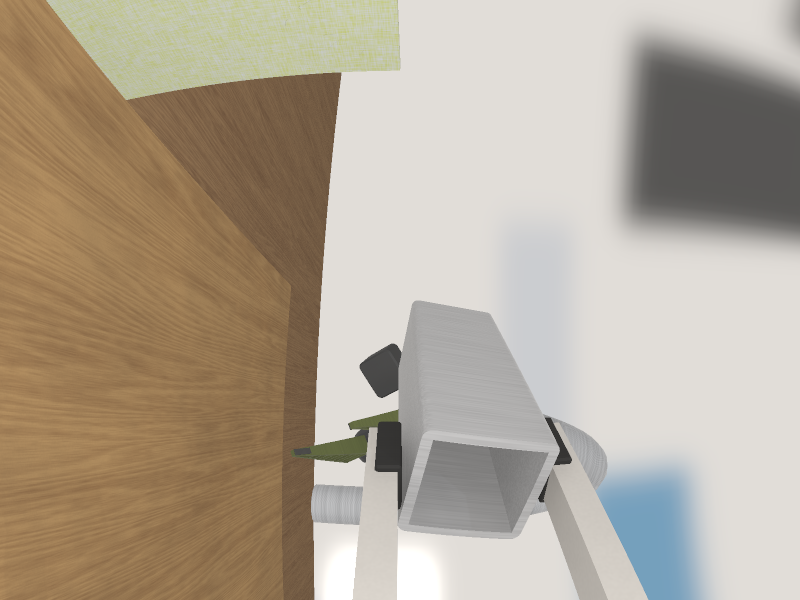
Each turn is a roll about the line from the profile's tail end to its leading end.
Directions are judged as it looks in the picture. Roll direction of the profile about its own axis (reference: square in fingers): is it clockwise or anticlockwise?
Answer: Clockwise

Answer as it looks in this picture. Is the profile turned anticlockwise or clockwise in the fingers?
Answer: Clockwise

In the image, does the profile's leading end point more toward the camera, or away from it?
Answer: Away

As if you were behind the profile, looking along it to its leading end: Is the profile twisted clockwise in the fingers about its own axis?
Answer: Yes

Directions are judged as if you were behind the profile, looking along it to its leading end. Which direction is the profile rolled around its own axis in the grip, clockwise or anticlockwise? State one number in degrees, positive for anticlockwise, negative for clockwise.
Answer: -11
